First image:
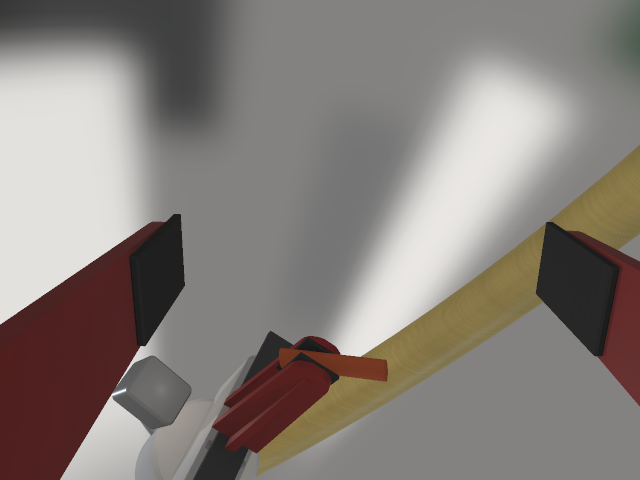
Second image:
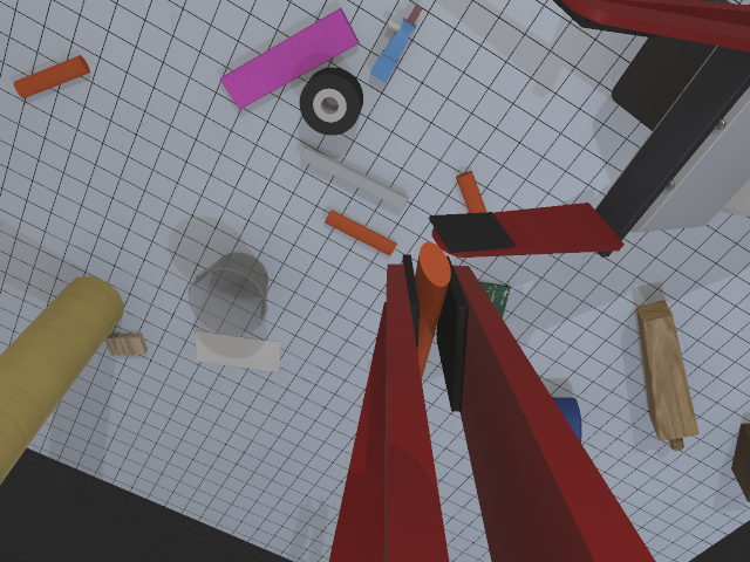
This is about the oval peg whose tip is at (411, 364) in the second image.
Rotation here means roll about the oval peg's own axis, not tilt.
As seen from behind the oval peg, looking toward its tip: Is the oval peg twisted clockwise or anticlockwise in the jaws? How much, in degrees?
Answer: anticlockwise, 15.6°

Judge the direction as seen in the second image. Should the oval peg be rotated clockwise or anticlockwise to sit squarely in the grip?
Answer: clockwise

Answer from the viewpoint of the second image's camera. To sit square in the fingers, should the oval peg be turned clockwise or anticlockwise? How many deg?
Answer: clockwise, 15.6°
